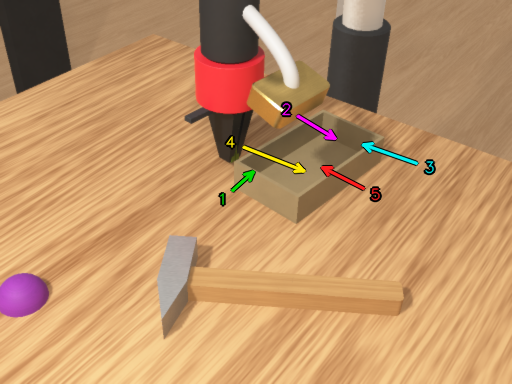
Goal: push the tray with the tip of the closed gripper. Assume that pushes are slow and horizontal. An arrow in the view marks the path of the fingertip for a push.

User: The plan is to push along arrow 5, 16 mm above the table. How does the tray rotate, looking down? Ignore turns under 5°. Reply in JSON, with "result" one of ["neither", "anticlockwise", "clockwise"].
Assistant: {"result": "neither"}

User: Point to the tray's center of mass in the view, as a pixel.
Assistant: [310, 165]
